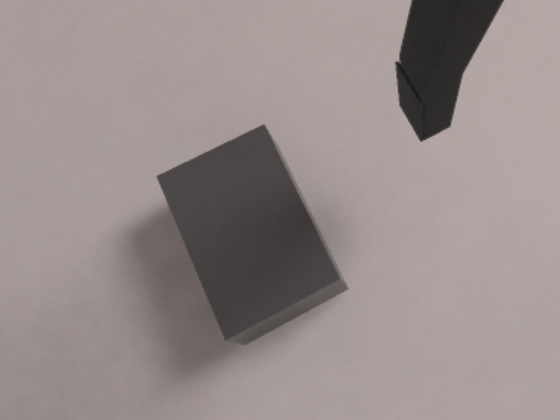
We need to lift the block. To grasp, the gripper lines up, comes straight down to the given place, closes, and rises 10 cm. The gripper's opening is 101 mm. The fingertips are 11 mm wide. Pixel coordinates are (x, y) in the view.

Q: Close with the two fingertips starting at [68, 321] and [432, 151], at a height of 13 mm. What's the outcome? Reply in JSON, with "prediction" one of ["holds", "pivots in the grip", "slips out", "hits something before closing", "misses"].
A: {"prediction": "holds"}
